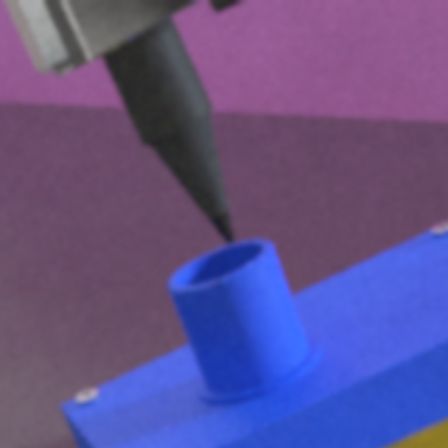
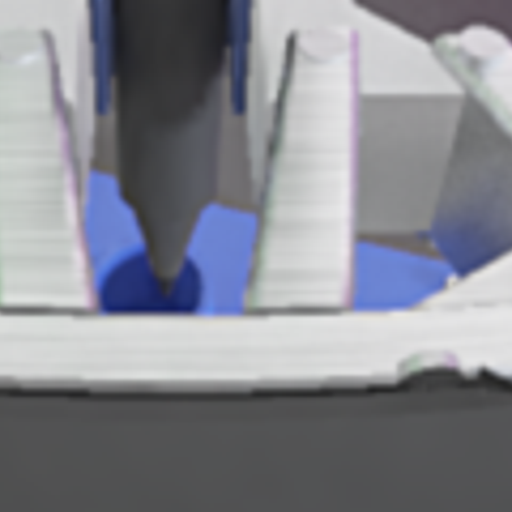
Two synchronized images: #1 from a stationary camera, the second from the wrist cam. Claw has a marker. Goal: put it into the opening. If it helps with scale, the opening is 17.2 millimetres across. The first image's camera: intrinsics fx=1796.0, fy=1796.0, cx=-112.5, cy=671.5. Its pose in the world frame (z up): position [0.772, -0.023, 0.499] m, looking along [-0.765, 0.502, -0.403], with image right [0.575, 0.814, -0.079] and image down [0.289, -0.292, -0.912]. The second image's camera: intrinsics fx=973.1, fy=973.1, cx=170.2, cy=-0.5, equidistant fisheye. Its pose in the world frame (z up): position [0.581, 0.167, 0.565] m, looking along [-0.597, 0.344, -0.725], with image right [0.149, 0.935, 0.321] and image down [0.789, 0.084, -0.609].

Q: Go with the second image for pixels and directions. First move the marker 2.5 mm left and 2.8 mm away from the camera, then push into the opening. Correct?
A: No. Swing the marker's tail end 11° toward the camera, pivoting on its leading end. Then make that move, and push it straight in.

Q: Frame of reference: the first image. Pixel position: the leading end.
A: (232, 243)

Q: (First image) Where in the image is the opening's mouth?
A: (218, 264)

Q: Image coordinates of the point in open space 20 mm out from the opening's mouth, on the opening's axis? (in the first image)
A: (182, 164)

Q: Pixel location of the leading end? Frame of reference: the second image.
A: (165, 292)

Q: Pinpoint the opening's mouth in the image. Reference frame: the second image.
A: (149, 287)

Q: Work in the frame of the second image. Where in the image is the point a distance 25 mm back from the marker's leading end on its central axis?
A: (167, 175)

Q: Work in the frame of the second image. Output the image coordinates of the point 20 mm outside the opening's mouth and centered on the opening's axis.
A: (147, 218)

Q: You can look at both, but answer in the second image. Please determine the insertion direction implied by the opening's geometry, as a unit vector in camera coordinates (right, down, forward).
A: [0.00, 0.73, 0.69]

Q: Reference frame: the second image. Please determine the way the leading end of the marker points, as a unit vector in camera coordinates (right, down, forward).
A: [-0.01, 0.84, 0.54]

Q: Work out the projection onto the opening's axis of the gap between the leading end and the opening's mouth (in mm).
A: 3.1

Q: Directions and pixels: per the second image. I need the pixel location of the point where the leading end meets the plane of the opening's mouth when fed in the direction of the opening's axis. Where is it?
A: (165, 302)

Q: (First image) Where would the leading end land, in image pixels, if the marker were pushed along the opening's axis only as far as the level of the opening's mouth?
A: (237, 258)
